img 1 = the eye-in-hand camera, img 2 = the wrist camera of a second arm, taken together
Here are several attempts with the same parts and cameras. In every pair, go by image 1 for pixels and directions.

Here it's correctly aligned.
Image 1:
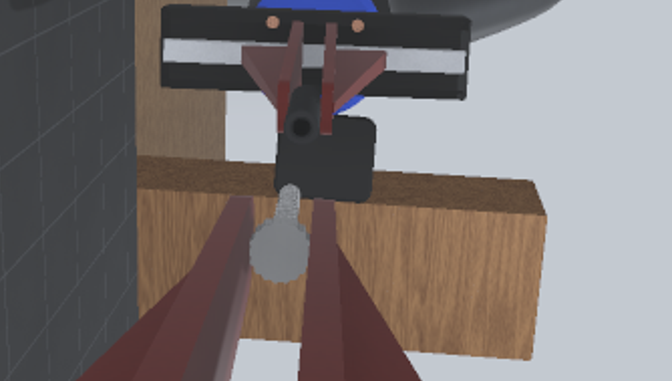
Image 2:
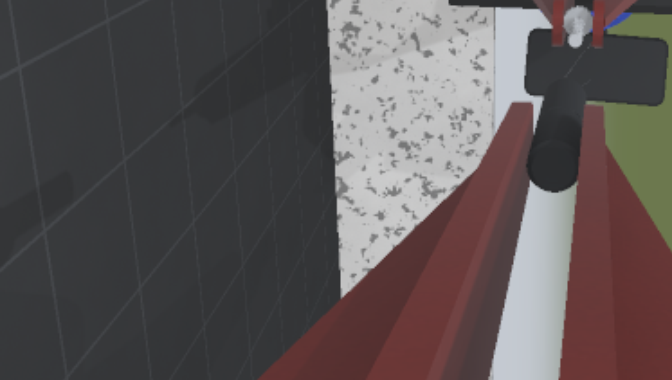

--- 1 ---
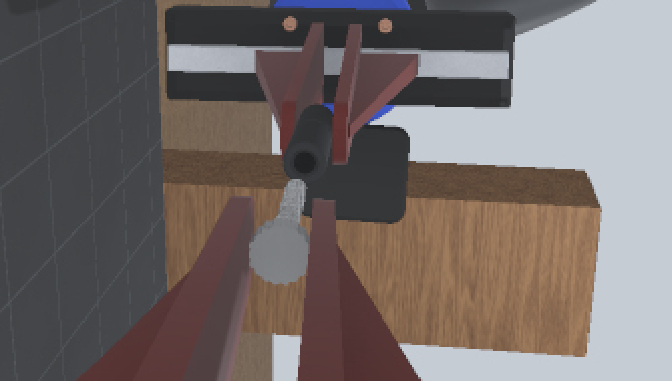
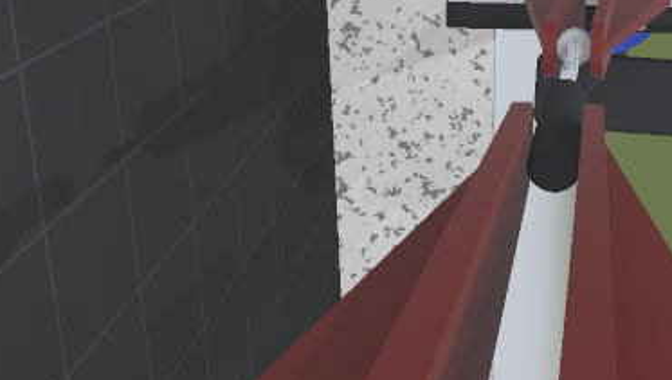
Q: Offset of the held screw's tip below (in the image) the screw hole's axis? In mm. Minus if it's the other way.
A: +0.1
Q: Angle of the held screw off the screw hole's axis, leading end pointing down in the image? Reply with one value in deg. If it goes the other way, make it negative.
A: -2
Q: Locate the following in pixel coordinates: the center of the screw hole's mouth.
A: [304, 164]
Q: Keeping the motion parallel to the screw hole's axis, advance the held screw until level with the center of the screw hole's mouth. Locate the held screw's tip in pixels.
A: [303, 164]

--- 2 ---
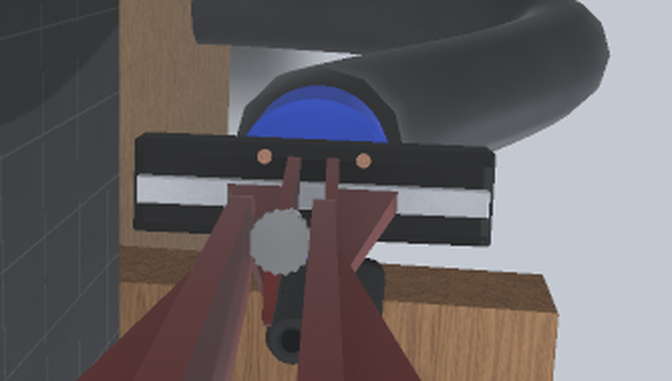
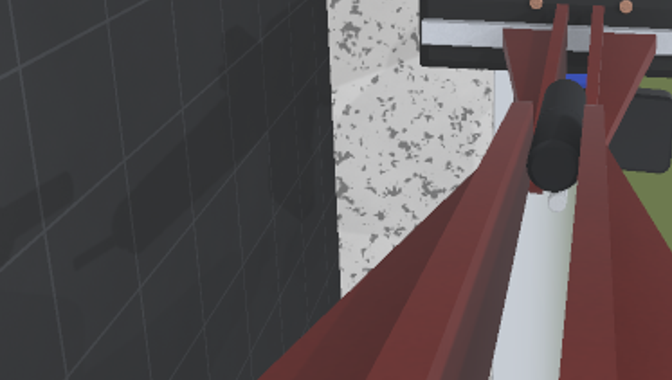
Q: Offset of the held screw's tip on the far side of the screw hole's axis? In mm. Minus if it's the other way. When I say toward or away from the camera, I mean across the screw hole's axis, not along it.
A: -23.0
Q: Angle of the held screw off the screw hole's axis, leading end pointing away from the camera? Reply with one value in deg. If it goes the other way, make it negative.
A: +6
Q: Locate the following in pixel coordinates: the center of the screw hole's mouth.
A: [292, 342]
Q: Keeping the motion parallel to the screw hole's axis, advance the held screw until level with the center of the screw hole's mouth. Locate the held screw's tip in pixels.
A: [291, 218]

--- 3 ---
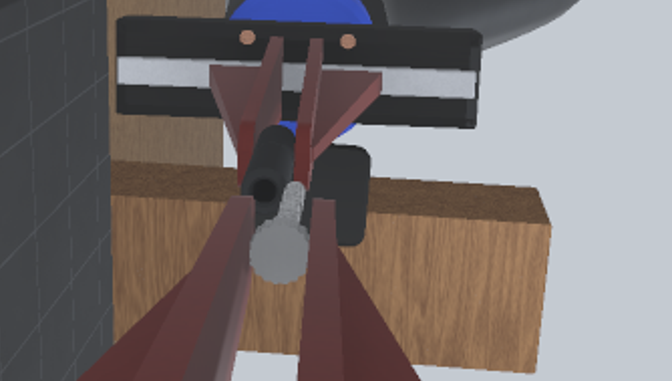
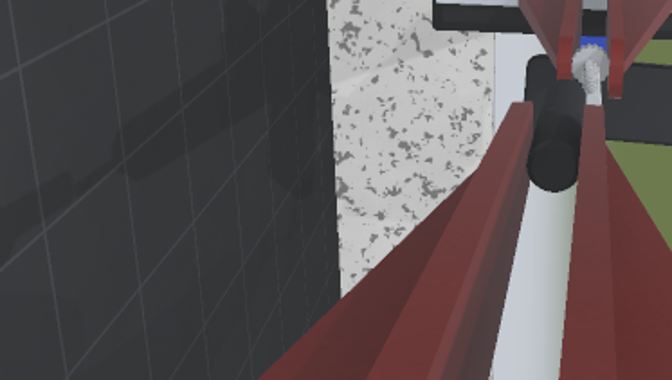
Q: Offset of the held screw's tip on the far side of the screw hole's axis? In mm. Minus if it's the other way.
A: -1.5
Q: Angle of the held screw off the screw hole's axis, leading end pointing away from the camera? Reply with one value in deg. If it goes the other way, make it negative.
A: -2
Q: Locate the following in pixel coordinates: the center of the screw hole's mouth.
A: [264, 192]
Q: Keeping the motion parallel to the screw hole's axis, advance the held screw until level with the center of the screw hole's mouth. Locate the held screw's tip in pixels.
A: [295, 190]

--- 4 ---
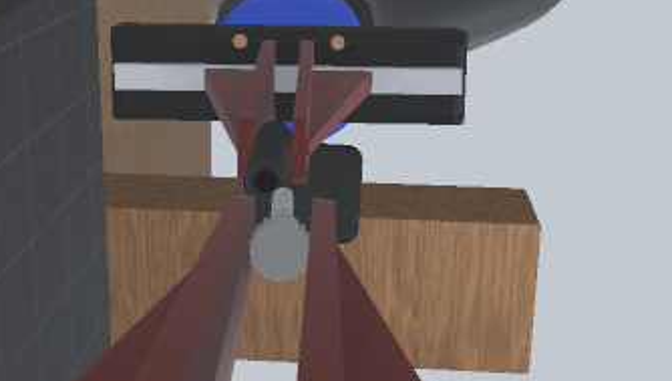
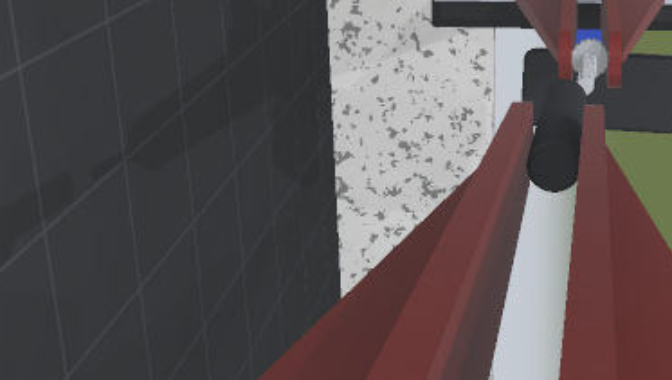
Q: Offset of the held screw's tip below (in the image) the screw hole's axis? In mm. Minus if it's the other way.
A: +0.4
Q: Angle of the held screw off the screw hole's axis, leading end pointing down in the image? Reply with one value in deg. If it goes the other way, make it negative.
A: +1
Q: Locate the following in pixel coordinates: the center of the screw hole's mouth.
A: [265, 182]
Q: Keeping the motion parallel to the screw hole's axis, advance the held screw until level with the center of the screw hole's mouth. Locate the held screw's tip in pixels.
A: [284, 184]
